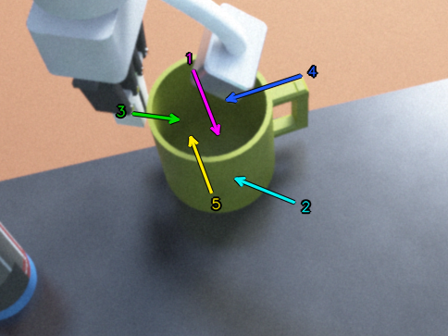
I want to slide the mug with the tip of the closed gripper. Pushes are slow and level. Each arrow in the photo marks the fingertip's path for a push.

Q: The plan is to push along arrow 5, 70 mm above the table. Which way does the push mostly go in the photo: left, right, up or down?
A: up

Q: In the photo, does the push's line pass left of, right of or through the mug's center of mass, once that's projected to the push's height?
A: Left of it

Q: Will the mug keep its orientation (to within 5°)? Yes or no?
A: No
